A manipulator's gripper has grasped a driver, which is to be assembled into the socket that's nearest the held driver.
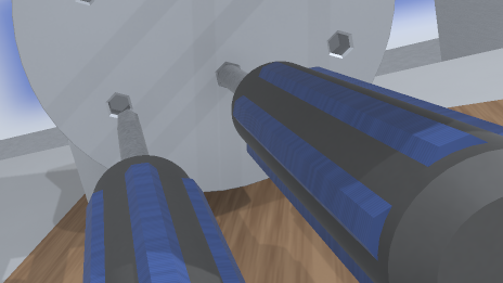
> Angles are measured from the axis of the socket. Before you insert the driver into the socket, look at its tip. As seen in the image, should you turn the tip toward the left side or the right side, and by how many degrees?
The right side, 2 degrees

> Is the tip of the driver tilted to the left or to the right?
The tip is tilted to the left.

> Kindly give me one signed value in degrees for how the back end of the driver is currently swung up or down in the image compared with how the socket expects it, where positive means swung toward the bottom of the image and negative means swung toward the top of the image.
+3°

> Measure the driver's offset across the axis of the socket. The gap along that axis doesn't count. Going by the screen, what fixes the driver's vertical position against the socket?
Bring it higher

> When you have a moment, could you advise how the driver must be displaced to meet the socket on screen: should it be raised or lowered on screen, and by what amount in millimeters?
Raised, 2.6 mm

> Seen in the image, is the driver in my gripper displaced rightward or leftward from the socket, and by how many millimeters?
Rightward, 2.6 mm

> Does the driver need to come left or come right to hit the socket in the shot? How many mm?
Left, 2.6 mm

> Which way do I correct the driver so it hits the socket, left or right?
left

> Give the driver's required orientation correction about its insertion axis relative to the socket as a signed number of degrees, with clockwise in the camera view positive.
-15°

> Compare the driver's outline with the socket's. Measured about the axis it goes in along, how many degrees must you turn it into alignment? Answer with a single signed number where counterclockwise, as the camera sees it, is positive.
+15 degrees
